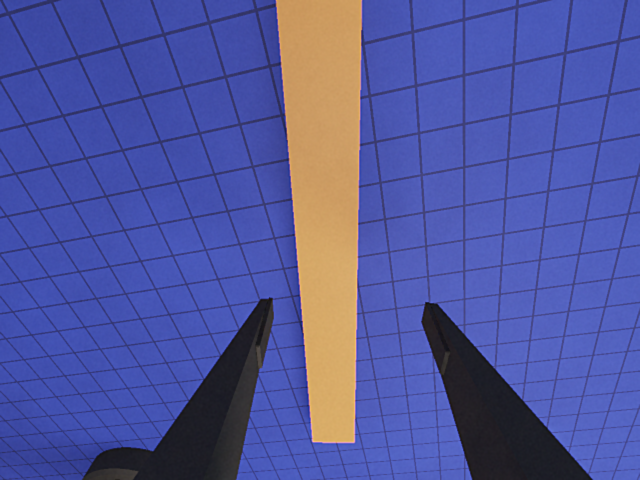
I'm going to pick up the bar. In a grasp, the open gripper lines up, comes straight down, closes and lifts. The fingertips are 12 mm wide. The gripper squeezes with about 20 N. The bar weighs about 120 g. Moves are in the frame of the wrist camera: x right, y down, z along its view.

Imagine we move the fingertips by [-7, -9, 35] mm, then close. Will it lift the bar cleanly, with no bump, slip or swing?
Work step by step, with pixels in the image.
Open fingertips: [269, 279] and [390, 282]
Their height above the table: 6 mm
Way in: clear.
The fingers overlap it by 9 mm from their tips.
Width at the pads: 31 mm
Once gripped, the pads press on it head-on.
Weight: about 120 g
Center of mass: [328, 285], 2 mm horizontally from the middle of where it's gripped
The pads can hold that.
Answer: Yes.
